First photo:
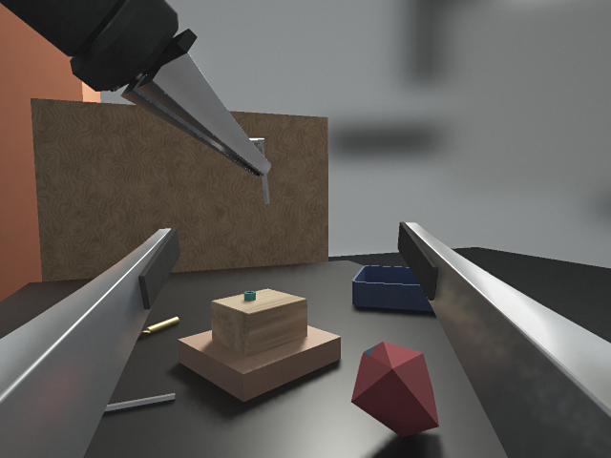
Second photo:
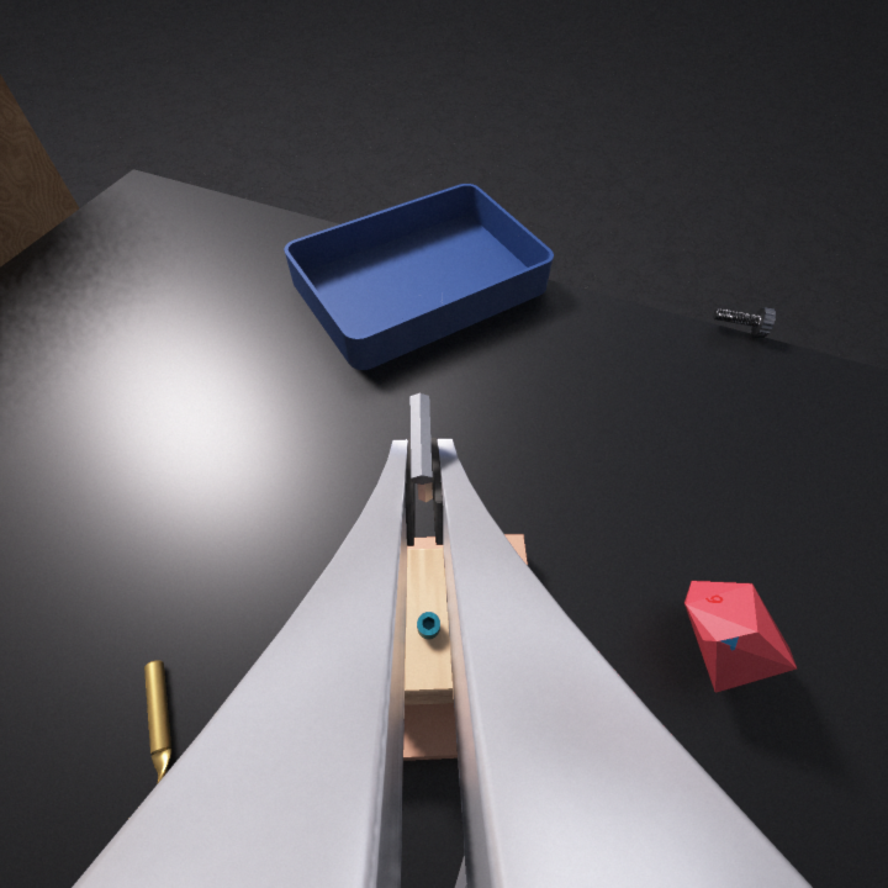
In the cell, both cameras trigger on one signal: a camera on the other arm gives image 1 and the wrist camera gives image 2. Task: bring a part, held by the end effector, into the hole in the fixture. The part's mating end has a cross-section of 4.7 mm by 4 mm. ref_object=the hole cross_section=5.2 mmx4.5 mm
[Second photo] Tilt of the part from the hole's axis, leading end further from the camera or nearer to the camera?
further
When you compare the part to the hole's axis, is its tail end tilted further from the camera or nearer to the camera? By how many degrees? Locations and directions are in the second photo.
nearer, 6°
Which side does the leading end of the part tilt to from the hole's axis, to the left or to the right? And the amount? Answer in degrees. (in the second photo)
right, 1°
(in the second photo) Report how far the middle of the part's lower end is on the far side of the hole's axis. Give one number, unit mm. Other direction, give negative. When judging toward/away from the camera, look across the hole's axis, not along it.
+18.0
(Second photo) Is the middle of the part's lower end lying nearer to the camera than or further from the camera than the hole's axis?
further
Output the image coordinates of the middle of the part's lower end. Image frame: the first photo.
(267, 203)
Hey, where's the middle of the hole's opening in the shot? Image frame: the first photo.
(249, 292)
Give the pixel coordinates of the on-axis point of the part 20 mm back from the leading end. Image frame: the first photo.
(264, 177)
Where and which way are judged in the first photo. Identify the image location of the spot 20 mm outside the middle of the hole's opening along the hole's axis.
(249, 266)
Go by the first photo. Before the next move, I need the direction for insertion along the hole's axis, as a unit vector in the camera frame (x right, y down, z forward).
[0.01, 1.00, 0.09]
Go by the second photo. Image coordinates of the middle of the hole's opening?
(428, 623)
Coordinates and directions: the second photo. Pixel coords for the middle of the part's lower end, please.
(425, 495)
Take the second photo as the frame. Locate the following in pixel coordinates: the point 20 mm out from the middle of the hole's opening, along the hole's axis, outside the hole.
(428, 606)
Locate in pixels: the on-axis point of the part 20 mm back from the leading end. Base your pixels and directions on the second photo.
(423, 465)
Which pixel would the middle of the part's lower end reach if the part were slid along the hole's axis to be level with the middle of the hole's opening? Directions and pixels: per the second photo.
(427, 576)
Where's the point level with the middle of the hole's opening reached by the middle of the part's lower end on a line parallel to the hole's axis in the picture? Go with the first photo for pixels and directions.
(268, 288)
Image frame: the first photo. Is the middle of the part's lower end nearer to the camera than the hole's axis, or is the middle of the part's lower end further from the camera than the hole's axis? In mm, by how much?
further, 11.1 mm
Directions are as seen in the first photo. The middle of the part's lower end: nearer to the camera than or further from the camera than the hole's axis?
further
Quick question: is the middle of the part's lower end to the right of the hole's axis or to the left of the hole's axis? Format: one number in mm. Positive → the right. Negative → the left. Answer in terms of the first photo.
+14.2
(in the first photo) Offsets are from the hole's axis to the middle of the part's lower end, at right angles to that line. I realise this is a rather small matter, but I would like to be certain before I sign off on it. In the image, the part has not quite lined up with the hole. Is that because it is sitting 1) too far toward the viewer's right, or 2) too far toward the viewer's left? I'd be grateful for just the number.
1
